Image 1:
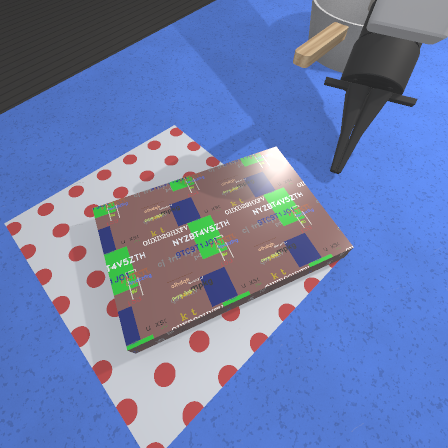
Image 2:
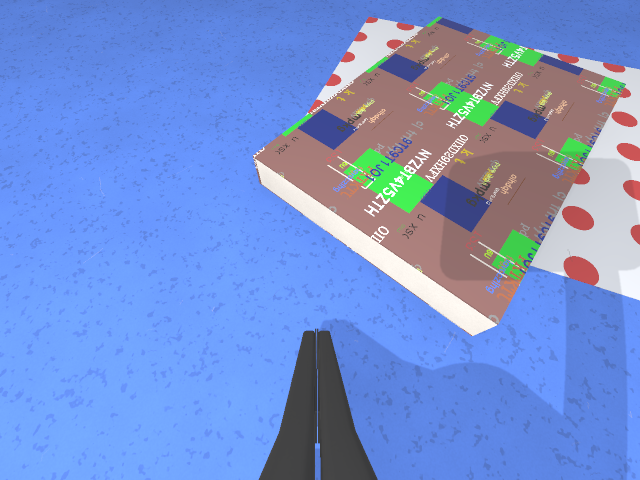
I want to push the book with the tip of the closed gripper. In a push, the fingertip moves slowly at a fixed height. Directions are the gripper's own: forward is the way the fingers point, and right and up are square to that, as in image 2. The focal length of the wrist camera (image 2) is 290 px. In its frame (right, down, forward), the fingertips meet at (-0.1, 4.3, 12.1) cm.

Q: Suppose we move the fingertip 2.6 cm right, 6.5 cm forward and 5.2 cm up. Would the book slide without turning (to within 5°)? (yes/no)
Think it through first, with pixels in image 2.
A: The push goes from (316, 342) to (361, 186).
In image 2, it goes mostly up.
The center of mass is at (450, 131).
The push's line passes left of the center of mass.
Pushing up, left of the center of mass, turns it clockwise.
Answer: no

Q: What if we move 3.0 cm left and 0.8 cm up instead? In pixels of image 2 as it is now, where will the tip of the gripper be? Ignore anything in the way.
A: (243, 326)
